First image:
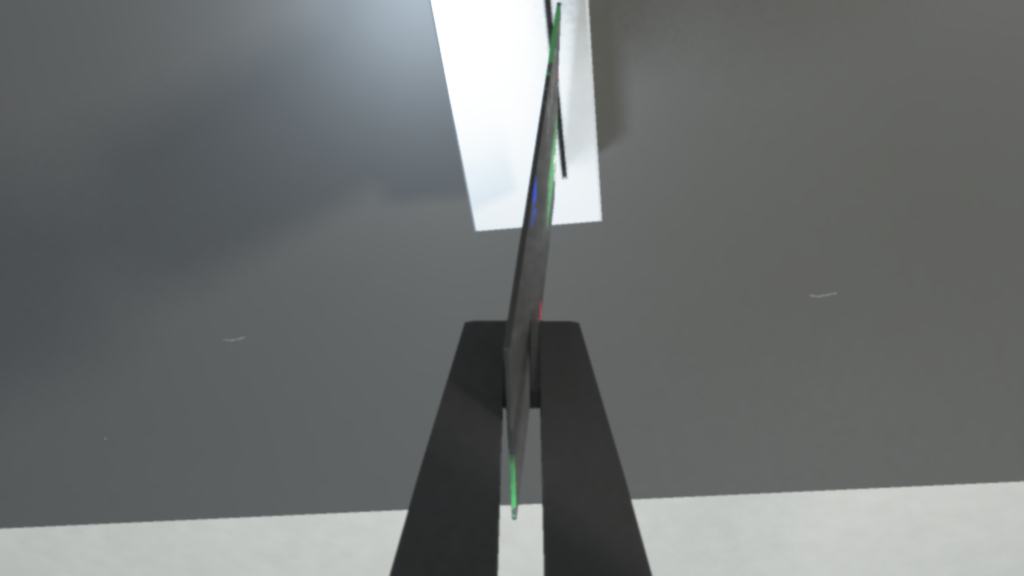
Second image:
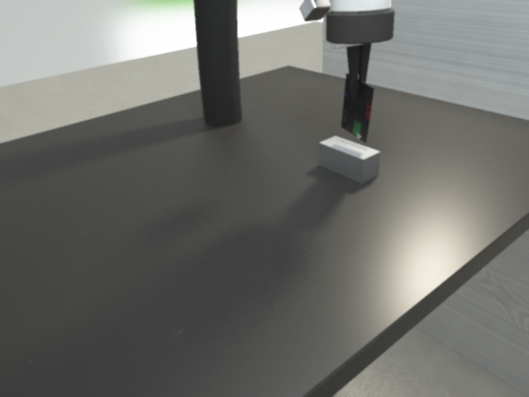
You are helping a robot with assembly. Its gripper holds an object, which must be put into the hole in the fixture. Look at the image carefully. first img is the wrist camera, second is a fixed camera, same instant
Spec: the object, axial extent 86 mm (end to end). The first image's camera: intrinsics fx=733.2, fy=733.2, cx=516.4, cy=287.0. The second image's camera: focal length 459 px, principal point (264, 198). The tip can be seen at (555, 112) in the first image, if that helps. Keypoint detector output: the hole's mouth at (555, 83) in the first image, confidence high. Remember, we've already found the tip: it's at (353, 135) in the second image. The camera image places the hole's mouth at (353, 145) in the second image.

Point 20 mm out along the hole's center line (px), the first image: (555, 121)
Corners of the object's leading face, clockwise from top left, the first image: (556, 8), (561, 8), (555, 195), (551, 194)
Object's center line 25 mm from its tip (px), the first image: (546, 185)
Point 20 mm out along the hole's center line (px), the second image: (353, 132)
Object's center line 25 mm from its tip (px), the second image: (355, 120)
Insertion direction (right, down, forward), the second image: [0.05, 0.87, 0.50]
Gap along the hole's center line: 0.0158 m
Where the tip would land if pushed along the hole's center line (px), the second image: (352, 145)
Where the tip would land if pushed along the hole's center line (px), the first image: (555, 82)

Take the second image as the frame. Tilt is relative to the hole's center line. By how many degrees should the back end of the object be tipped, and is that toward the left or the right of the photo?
3°, toward the left.

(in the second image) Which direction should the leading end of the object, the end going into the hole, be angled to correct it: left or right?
right

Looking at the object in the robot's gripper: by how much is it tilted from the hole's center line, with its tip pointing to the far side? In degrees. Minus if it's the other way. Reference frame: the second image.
+10

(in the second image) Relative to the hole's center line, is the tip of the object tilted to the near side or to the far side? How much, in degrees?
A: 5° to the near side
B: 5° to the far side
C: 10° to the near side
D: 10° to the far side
D

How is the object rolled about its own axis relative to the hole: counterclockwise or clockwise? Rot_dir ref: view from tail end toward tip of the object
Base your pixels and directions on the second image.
Clockwise

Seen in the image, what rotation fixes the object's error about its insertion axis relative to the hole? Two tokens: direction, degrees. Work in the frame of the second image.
anticlockwise 7

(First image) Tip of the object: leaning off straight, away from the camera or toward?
Toward

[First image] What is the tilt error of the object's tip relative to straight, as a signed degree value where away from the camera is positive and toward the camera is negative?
-10°
